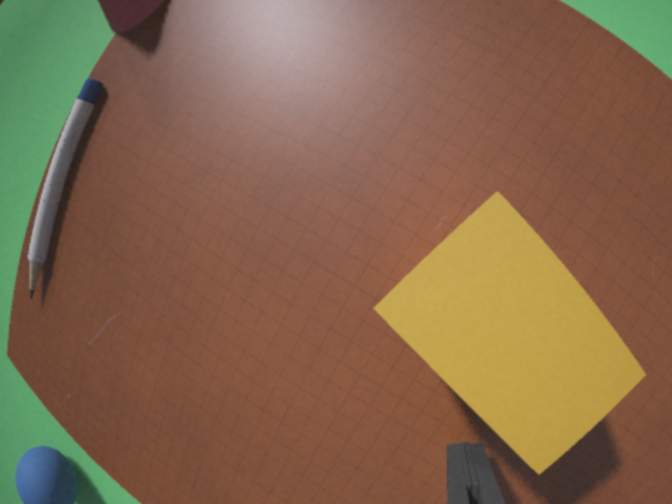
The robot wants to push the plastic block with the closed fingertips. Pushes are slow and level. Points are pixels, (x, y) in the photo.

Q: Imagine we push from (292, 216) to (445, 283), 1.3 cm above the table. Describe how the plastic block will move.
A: It slides along with almost no turn.
